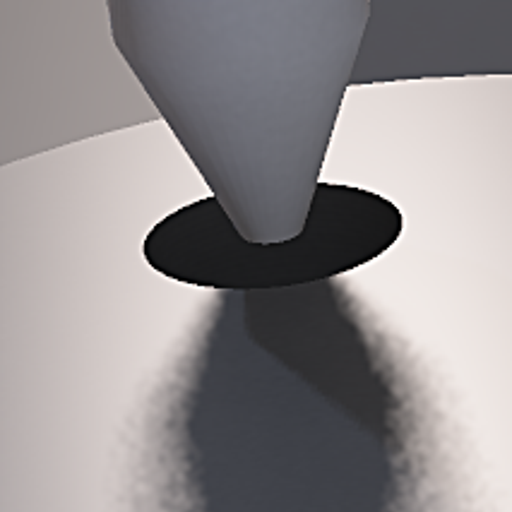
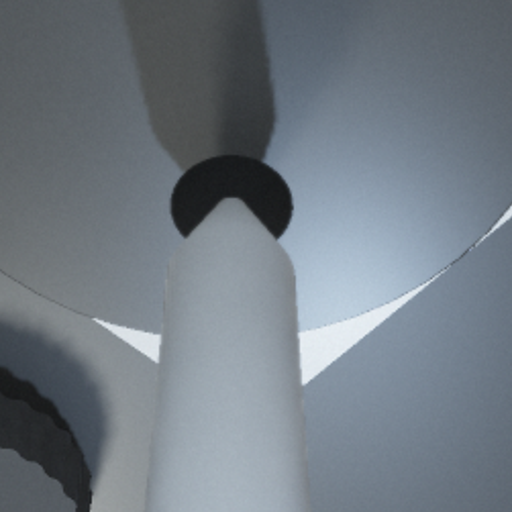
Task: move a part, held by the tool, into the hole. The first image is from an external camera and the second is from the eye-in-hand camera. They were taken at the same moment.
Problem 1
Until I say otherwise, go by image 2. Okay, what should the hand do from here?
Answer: It's lined up and straight, so guide it straight in.
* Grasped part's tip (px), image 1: (271, 230)
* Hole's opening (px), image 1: (273, 234)
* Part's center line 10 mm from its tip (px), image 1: (252, 95)
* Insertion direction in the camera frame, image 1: [0.03, 0.87, 0.50]
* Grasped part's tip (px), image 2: (231, 209)
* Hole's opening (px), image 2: (231, 207)
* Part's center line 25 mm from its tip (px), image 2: (229, 330)
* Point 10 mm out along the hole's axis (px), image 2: (231, 251)
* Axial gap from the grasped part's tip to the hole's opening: 0.2 mm
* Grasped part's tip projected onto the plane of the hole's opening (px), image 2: (231, 209)
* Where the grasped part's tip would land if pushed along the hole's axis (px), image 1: (272, 232)
